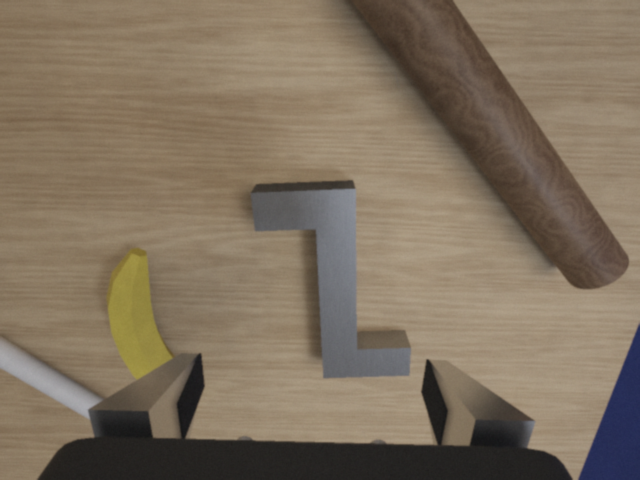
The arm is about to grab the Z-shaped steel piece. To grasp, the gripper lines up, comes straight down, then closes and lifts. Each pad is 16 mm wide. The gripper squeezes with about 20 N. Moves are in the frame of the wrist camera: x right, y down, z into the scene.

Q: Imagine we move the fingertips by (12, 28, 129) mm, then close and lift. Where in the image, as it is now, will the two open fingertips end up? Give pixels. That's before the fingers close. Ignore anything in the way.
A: (274, 349) and (393, 352)

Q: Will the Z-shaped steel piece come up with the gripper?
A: No
